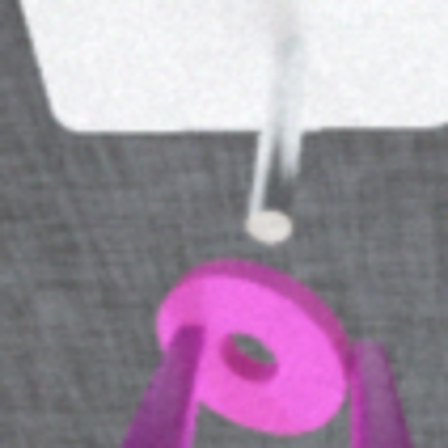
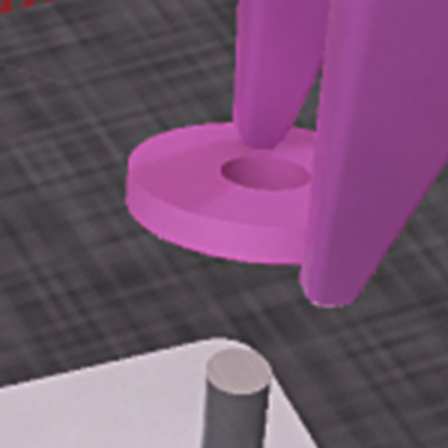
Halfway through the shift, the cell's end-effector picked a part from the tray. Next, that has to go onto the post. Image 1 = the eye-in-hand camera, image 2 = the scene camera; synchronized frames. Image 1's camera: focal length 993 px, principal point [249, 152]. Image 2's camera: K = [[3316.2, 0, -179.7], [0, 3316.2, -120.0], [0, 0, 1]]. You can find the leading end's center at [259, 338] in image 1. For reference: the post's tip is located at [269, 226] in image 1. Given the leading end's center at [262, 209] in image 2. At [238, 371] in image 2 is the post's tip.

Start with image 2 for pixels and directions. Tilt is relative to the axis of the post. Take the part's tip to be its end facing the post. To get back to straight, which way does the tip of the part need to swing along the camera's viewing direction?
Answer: Away from the camera

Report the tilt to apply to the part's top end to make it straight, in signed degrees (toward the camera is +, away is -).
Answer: +19°

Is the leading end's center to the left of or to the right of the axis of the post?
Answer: right

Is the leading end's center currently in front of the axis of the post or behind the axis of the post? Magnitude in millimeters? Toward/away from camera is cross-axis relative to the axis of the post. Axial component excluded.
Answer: in front, 0.5 mm
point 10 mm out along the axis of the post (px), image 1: [264, 264]
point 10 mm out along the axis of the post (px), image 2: [243, 314]
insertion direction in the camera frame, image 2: [0.01, 0.81, 0.59]
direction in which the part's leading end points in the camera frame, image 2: [-0.03, 0.95, 0.30]
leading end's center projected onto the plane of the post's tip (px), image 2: [247, 374]
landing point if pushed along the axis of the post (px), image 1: [273, 223]

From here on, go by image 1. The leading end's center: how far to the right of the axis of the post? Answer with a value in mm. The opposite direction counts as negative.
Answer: 0.8
